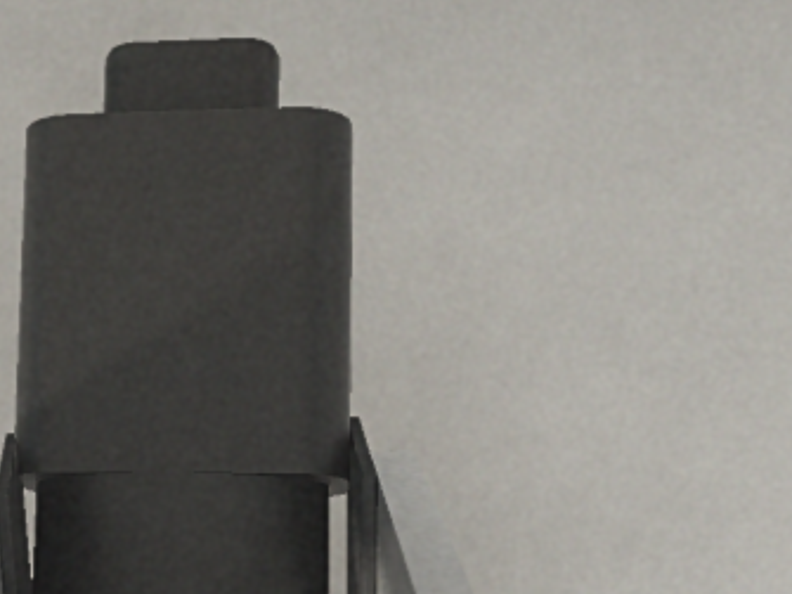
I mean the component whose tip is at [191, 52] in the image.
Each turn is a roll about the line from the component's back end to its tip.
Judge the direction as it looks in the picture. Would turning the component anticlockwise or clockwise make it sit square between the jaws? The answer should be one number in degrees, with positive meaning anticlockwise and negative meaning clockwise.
-5

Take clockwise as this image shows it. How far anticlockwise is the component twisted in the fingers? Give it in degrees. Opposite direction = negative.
5

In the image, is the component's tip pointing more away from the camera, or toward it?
away

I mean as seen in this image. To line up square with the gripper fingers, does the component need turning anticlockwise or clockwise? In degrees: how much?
5° clockwise
